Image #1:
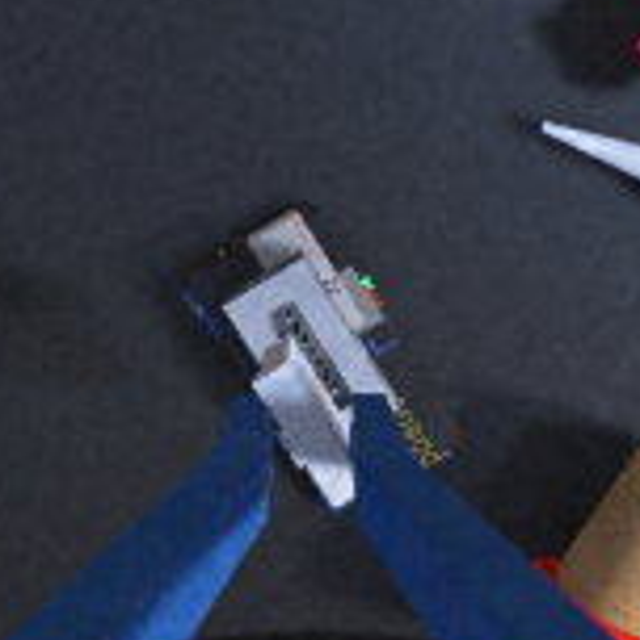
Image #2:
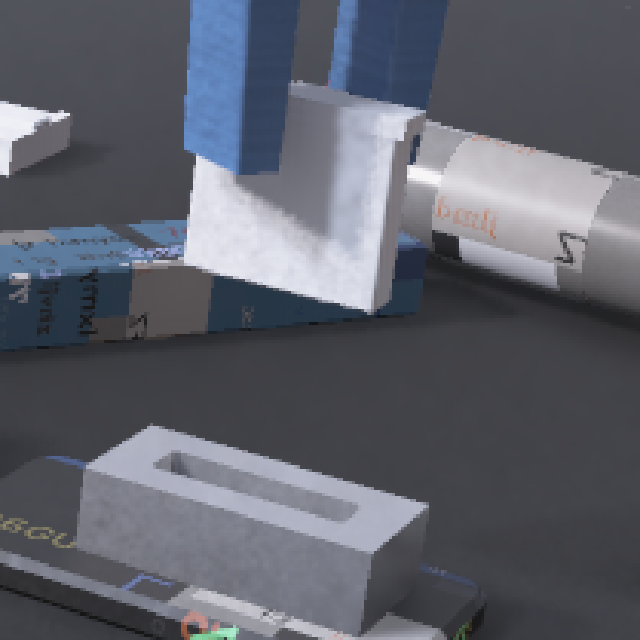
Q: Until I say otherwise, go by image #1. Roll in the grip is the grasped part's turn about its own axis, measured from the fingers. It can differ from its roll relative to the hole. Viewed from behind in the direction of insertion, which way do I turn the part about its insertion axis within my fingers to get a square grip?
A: Clockwise

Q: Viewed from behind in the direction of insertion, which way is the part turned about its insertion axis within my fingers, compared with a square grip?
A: Anticlockwise

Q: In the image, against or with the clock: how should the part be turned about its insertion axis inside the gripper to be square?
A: with the clock
